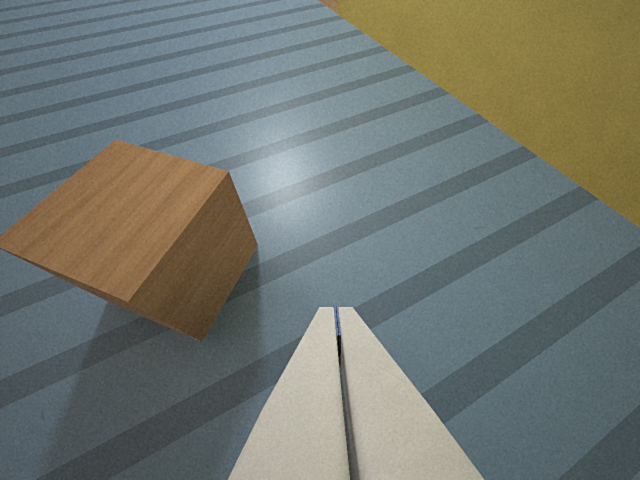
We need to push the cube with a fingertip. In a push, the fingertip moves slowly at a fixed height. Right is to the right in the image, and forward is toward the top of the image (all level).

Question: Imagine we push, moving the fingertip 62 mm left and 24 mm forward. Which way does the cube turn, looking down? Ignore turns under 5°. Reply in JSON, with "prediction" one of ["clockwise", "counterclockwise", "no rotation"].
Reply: {"prediction": "no rotation"}

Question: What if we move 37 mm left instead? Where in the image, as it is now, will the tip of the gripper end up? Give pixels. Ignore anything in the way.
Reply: [251, 318]

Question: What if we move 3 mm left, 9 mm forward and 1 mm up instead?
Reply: [327, 297]

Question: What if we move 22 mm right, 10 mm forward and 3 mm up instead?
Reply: [384, 294]
